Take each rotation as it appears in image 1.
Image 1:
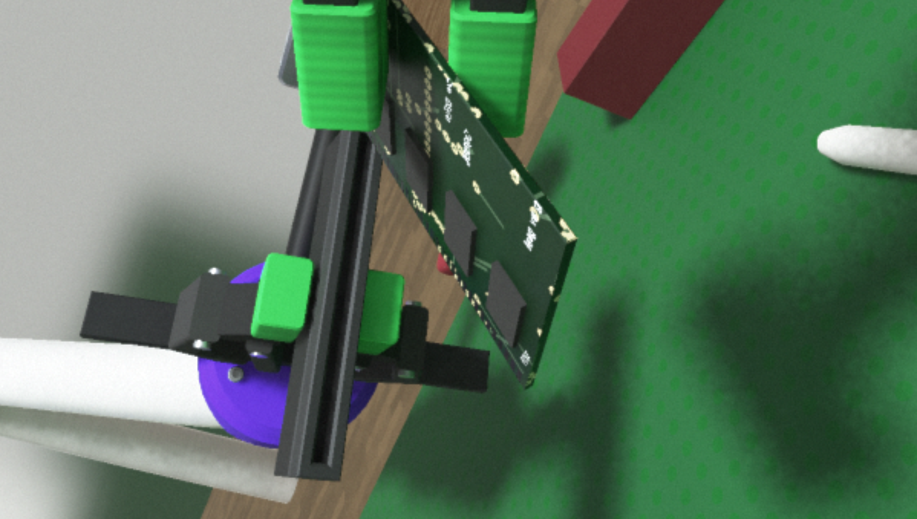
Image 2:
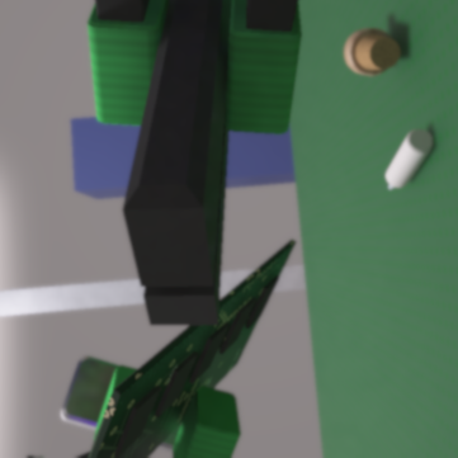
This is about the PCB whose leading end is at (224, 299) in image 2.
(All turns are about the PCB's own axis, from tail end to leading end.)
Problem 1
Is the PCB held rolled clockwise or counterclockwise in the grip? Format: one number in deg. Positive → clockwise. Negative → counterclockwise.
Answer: -31
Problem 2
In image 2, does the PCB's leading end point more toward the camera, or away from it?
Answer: Toward
